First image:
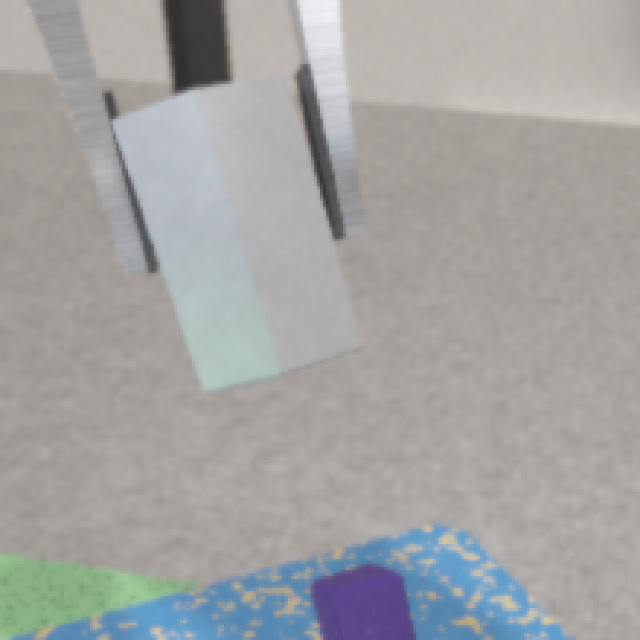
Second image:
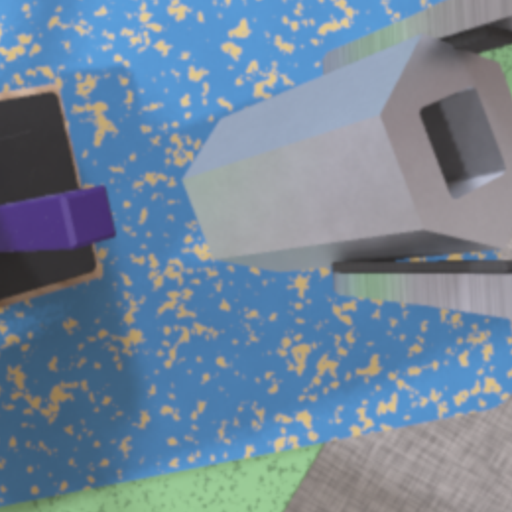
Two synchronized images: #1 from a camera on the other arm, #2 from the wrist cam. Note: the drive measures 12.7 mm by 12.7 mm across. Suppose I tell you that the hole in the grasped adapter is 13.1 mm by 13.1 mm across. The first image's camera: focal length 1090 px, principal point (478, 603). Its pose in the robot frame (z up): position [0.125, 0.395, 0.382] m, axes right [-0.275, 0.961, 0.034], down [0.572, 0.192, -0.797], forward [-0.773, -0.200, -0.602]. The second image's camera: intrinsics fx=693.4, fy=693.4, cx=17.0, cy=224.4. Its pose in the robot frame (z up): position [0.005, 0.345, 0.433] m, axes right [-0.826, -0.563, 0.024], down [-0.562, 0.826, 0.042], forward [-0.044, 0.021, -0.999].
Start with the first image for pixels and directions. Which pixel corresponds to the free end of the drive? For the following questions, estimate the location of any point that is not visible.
(354, 575)
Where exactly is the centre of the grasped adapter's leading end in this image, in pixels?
(286, 365)
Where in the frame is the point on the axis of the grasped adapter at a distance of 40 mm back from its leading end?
(209, 119)
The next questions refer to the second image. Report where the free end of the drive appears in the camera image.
(91, 216)
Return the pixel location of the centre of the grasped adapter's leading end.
(249, 196)
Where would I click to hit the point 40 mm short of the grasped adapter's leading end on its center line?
(447, 145)
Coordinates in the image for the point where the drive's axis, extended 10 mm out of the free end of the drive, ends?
(114, 213)
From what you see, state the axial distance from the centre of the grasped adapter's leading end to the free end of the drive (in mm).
35.2 mm
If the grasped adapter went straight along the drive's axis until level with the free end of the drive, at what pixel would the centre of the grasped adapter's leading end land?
(143, 209)
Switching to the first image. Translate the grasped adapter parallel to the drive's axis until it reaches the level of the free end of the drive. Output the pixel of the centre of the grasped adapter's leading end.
(331, 561)
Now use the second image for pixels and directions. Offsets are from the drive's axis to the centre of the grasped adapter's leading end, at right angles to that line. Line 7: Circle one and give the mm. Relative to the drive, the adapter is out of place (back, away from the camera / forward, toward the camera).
Back, away from the camera, 14.5 mm
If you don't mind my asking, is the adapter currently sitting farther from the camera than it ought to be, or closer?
farther
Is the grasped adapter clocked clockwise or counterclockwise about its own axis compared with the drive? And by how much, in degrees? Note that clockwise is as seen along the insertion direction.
Counterclockwise, 7°
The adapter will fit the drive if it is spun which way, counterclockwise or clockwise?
clockwise
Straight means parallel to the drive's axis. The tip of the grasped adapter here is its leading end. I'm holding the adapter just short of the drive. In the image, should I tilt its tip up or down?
Up
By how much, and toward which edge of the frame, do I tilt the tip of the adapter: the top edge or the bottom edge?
5° toward the top edge
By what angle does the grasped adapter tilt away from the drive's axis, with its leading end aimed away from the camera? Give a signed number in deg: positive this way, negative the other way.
1
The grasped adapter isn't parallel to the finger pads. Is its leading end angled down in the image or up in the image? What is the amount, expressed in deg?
Down, 5°
